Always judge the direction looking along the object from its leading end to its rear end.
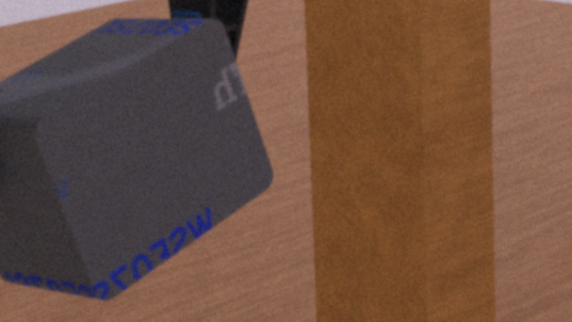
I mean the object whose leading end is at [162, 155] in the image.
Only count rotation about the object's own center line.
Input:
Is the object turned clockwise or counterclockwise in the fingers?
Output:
Counterclockwise
